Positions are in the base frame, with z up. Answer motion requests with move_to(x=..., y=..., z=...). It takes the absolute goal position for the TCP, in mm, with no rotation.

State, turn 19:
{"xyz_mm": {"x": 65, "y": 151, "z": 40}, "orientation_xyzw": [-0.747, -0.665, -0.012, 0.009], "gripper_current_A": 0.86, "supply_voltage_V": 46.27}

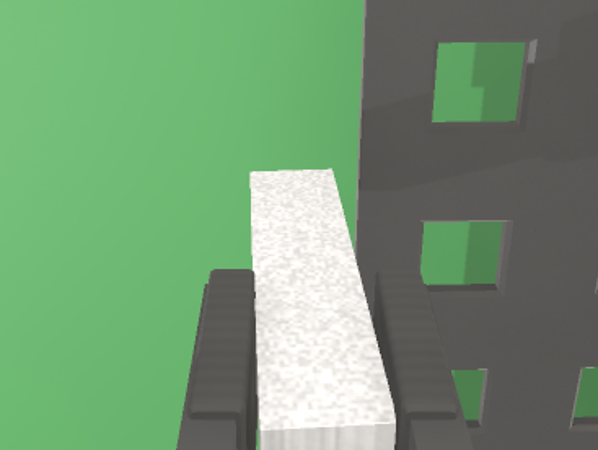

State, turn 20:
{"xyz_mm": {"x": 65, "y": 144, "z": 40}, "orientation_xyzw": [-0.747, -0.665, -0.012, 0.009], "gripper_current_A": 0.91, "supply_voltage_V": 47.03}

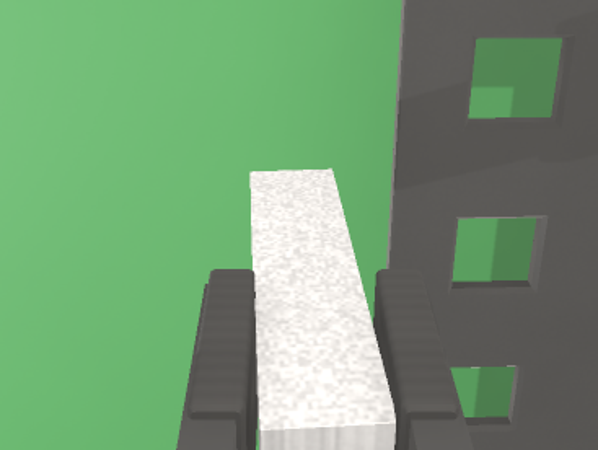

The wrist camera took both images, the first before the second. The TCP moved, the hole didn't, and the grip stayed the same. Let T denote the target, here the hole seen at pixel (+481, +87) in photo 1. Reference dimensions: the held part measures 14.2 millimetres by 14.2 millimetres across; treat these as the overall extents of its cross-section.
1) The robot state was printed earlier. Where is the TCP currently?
{"x": 65, "y": 144, "z": 40}
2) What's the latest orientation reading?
[-0.747, -0.665, -0.012, 0.009]
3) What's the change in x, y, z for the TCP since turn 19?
{"x": 0, "y": -7, "z": 0}
